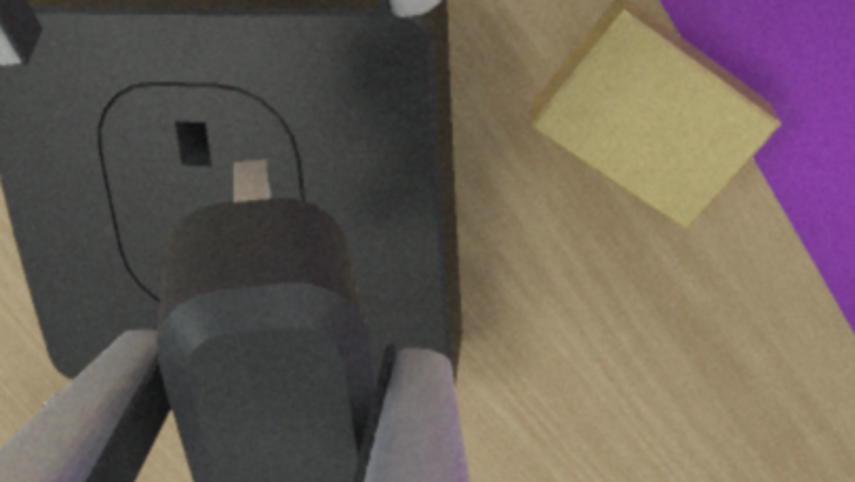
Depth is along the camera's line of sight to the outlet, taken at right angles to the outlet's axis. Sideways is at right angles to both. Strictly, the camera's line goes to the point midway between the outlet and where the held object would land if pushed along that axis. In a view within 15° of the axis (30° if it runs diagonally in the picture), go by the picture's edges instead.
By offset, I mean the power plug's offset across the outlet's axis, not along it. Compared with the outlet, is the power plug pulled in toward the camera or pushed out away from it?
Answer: Pulled in
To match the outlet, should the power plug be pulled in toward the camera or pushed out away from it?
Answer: Pushed out
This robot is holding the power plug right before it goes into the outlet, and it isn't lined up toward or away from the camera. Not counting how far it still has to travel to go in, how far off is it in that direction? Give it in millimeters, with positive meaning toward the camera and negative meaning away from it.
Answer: +14.6 mm
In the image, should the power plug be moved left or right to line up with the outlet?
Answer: Left
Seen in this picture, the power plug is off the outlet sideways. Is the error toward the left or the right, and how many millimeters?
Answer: Toward the right, 10.9 mm
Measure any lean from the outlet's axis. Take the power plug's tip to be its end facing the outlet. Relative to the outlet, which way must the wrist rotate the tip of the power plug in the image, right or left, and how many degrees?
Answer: Right, 14.6 degrees
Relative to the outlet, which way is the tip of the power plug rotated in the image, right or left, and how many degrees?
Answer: Left, 14.6 degrees
